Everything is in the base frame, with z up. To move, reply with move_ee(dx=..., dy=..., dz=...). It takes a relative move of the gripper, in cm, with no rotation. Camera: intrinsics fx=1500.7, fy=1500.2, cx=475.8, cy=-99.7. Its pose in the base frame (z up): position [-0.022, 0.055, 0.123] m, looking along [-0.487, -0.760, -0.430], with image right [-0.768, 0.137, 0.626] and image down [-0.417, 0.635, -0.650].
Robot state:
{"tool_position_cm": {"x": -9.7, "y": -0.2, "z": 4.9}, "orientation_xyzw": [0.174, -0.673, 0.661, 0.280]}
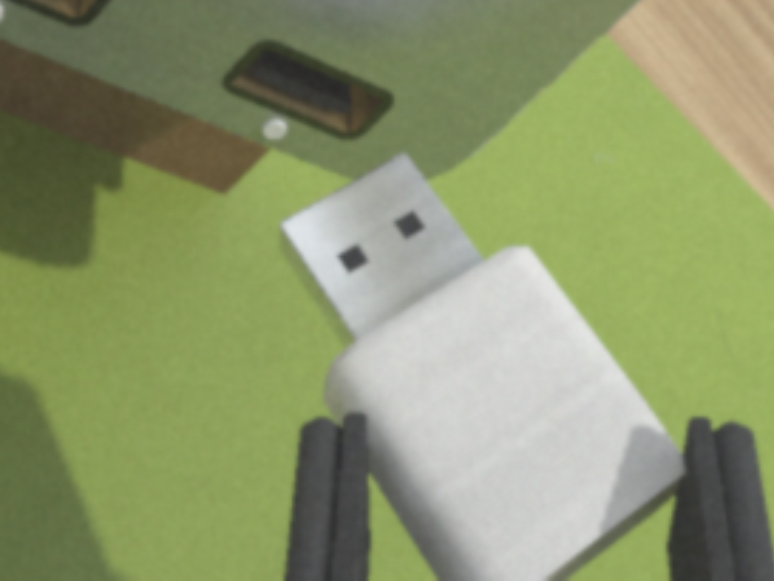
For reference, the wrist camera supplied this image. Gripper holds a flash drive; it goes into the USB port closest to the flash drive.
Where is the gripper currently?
{"x": -9.7, "y": -0.2, "z": 4.9}
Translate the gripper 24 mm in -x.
move_ee(dx=-2.4, dy=0.0, dz=0.0)
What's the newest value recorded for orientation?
[0.174, -0.673, 0.661, 0.280]
